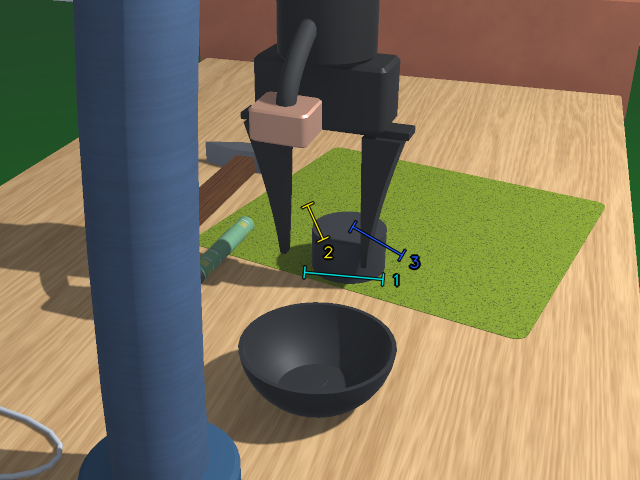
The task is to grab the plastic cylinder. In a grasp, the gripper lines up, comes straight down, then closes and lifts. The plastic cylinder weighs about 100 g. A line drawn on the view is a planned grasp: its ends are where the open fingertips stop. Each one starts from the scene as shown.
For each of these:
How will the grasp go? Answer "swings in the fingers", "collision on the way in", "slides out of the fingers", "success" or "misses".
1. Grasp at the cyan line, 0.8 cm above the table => slides out of the fingers
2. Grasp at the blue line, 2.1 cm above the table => collision on the way in
